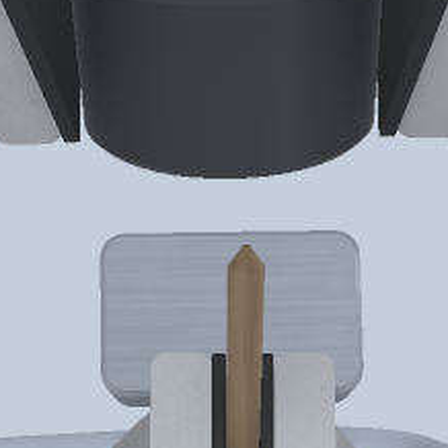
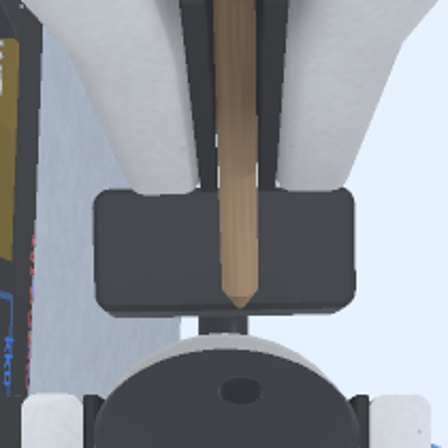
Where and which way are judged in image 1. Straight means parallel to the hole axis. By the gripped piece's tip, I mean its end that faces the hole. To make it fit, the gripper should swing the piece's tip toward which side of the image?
Left
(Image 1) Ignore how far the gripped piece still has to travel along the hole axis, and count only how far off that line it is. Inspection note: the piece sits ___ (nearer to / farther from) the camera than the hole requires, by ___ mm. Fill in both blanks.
Nearer to, 2.6 mm
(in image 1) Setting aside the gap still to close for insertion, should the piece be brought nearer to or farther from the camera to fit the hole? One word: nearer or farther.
farther
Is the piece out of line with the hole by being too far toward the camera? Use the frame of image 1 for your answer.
Yes
